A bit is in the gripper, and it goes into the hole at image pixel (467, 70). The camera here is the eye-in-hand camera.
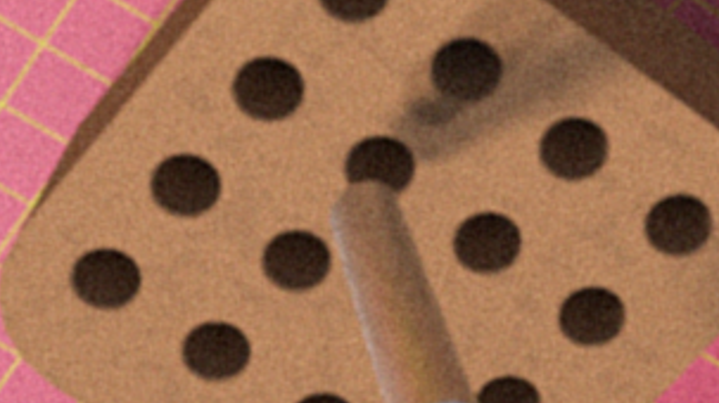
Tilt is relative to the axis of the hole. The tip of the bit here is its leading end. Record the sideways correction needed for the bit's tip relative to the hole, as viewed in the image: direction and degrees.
Right, 16°
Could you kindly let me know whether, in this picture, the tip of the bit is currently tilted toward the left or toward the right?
The tip is tilted toward the left.
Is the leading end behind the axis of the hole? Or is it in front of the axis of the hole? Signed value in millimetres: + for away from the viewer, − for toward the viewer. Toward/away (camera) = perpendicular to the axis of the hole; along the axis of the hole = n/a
11.2
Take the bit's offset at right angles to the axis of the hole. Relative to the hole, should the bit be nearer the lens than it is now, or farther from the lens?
Nearer
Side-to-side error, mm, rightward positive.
-7.5 mm
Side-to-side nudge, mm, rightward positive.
7.5 mm
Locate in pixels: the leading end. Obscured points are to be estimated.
(363,208)
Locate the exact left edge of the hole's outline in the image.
(431,65)
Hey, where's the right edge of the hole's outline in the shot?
(502,75)
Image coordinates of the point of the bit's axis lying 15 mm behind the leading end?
(398,308)
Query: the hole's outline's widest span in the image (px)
71
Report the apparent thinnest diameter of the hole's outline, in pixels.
64
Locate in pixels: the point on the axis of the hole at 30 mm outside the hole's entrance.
(448,263)
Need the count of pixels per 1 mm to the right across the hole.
10.9
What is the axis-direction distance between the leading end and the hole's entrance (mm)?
6.9
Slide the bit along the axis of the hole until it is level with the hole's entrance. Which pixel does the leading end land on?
(371,167)
